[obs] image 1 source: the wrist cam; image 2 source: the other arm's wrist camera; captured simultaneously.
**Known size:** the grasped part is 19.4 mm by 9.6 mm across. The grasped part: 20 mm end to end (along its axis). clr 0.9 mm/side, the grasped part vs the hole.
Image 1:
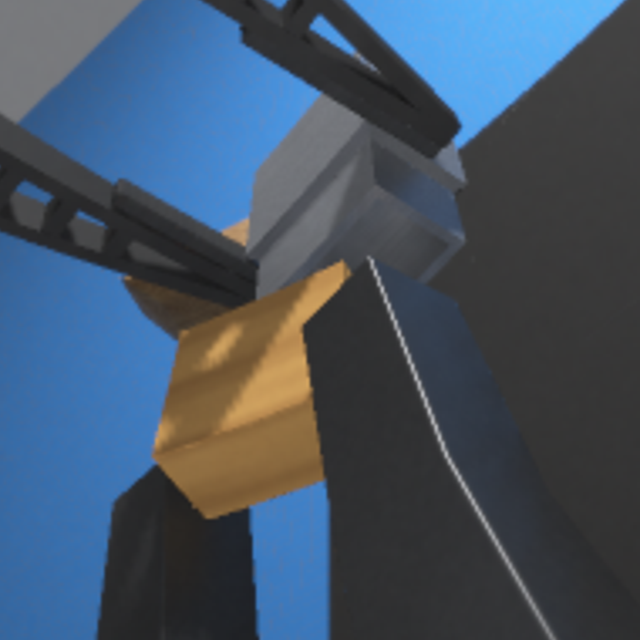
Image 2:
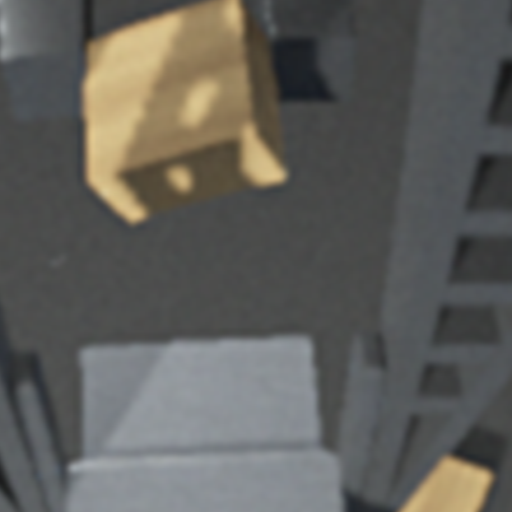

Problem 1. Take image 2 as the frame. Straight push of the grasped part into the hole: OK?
Not yet. Roll the grasped part 23° anticlockwise, as seen from its back end. Shift the grasped part 10.7 mm away from the viewer. Then push it straight in.
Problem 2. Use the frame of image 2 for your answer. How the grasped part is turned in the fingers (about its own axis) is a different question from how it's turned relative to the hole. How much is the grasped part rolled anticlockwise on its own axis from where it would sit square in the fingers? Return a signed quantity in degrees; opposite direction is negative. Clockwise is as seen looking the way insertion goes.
-23
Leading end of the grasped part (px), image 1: [283, 329]
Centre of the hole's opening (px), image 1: [358, 280]
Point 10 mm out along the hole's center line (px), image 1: [361, 327]
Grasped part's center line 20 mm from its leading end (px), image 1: [272, 456]
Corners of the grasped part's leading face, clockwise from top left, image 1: [181, 330], [343, 259], [386, 324], [227, 390]
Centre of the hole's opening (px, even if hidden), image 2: [197, 370]
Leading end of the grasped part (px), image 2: [188, 180]
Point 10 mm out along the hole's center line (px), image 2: [192, 292]
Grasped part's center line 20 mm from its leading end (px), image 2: [177, 42]
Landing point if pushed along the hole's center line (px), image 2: [199, 326]
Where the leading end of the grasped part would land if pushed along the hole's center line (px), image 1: [287, 240]
